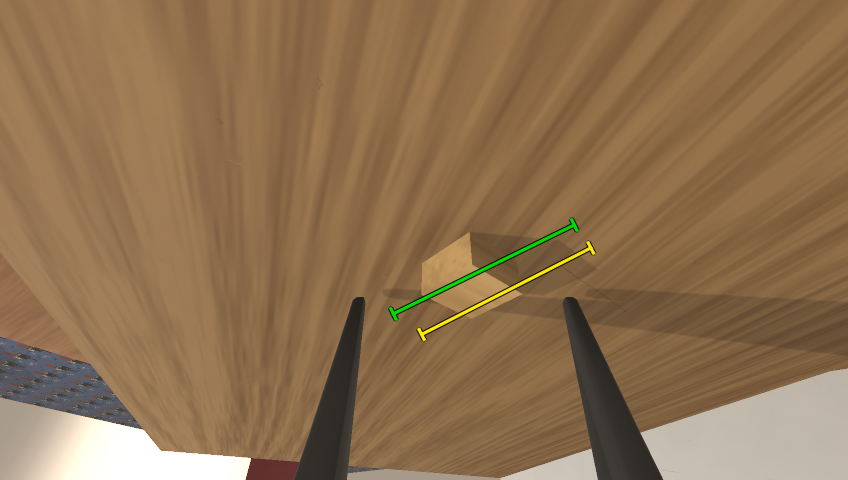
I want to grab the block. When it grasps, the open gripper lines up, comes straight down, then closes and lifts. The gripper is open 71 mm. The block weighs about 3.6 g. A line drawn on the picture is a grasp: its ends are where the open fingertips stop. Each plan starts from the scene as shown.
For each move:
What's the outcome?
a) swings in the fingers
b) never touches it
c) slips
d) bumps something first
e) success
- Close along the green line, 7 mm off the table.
e
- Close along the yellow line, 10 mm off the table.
e
